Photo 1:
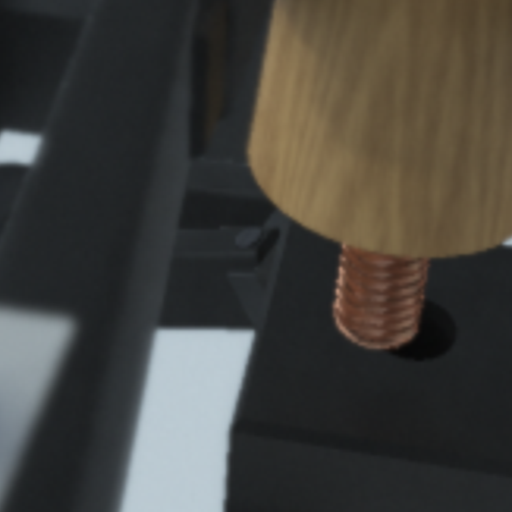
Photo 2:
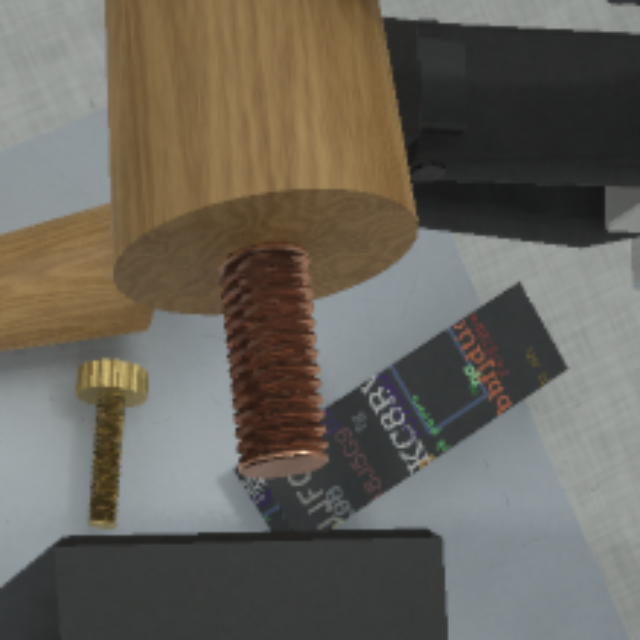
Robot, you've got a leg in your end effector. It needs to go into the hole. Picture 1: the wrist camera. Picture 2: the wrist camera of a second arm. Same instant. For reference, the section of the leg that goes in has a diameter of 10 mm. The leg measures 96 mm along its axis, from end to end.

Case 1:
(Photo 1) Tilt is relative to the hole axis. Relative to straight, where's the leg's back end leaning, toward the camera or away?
It's leaning away from the camera.
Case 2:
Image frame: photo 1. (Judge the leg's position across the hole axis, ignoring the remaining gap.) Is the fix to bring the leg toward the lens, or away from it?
Away from the lens, 9.6 mm.
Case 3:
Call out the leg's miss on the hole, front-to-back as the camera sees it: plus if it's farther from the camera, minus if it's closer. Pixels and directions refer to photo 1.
-9.6 mm
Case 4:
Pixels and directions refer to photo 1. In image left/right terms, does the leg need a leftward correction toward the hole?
No
